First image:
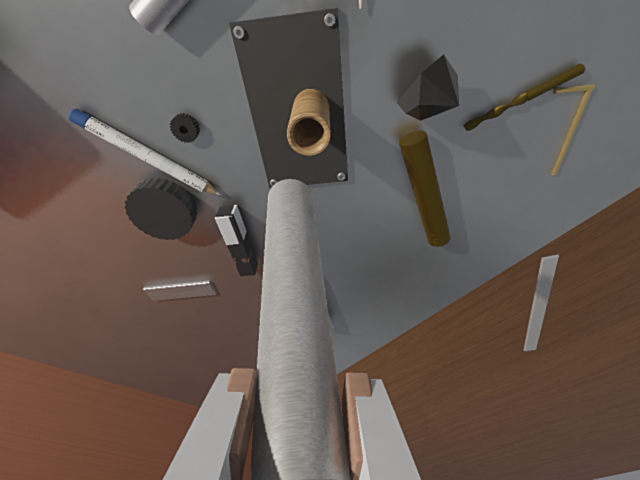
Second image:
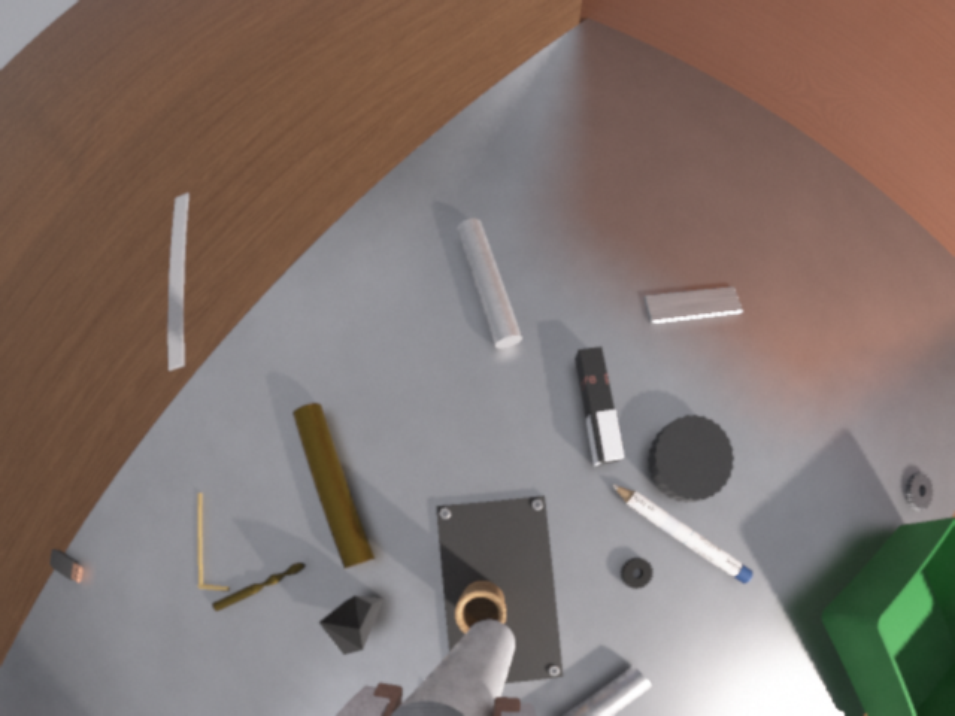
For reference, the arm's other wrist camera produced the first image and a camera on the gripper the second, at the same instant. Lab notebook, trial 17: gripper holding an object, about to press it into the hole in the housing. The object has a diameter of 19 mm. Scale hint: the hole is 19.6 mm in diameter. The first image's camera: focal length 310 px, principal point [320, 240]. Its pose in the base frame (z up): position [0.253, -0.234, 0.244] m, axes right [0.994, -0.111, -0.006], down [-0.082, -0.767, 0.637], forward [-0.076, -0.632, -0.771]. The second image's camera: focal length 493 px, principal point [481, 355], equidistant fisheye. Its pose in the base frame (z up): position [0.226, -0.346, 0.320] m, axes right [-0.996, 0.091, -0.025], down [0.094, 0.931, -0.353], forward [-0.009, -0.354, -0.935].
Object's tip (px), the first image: [290, 198]
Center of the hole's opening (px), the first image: [308, 135]
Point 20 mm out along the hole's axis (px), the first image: [307, 149]
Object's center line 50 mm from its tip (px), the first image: [293, 286]
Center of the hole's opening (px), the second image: [480, 614]
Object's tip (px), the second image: [489, 643]
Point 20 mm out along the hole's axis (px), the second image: [479, 621]
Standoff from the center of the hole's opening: 71.0 mm
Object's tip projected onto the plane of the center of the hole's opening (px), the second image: [491, 614]
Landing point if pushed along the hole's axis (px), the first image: [299, 136]
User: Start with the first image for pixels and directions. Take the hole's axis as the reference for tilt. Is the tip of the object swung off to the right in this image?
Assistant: No.
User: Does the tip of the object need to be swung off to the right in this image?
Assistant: Yes.
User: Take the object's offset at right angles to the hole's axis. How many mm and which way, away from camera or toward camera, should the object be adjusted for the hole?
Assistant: 1.3 mm toward the camera.
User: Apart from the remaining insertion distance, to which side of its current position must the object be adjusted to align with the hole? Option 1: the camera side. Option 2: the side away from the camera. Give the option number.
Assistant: 1
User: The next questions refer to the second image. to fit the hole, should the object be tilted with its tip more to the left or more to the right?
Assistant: left
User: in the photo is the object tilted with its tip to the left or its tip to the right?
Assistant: right
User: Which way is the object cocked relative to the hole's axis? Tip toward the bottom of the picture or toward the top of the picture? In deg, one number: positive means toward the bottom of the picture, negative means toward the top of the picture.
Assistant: 1
